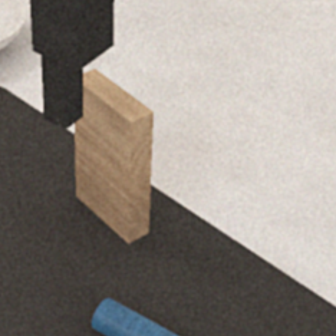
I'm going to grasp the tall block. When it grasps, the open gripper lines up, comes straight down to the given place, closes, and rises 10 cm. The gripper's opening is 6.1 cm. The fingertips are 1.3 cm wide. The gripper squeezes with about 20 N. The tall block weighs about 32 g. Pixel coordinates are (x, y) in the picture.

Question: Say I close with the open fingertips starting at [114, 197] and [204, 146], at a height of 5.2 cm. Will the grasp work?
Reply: No.
